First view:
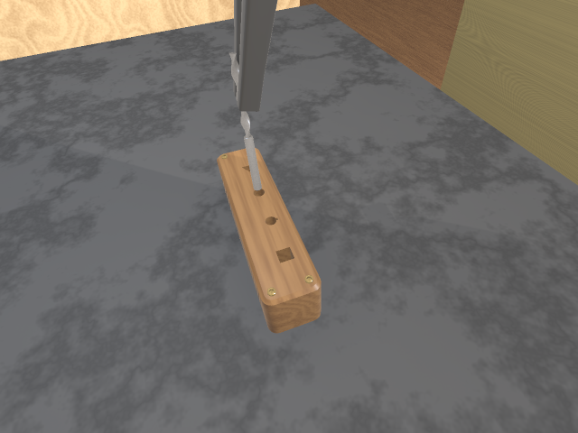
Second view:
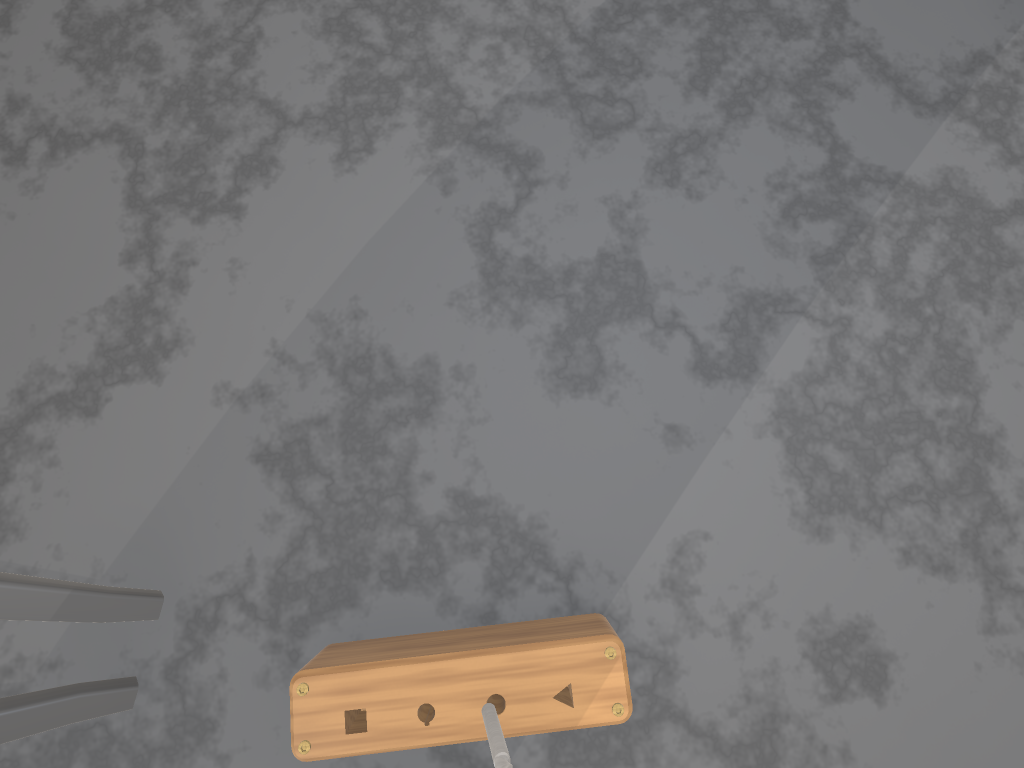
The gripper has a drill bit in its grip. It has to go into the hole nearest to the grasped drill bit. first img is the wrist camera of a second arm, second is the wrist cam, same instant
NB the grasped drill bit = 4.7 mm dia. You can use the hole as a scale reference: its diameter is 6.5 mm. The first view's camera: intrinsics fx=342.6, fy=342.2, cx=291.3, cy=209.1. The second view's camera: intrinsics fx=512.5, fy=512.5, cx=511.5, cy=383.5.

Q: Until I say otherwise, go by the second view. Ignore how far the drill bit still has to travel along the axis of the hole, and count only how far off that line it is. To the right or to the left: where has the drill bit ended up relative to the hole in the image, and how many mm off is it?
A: To the left, 2.5 mm
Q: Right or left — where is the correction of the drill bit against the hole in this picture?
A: Right
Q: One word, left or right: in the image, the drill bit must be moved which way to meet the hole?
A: right
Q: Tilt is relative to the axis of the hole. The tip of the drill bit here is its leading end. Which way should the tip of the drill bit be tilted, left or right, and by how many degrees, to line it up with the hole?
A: Right, 9.2 degrees
